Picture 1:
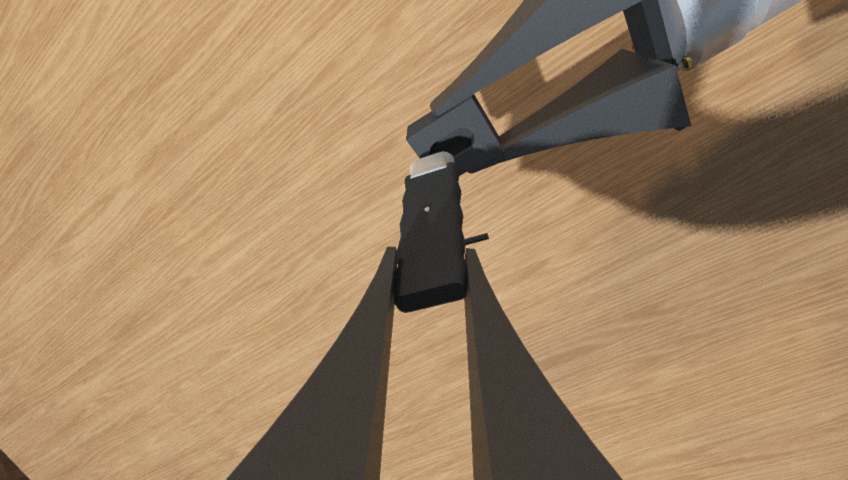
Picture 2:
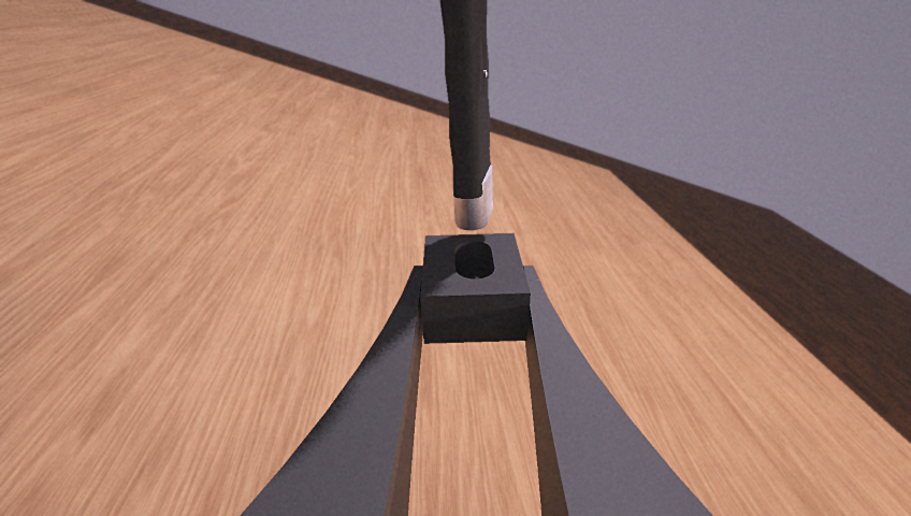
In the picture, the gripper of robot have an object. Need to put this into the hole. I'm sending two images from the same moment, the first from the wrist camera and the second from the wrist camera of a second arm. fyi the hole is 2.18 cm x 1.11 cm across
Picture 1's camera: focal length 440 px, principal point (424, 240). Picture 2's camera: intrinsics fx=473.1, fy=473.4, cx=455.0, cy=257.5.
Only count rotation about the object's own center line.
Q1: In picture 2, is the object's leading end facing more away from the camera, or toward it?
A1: away
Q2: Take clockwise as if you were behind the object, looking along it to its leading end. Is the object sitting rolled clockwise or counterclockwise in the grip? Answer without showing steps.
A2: counterclockwise
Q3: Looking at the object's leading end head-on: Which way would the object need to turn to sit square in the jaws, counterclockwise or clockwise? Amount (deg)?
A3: counterclockwise, 21.3°
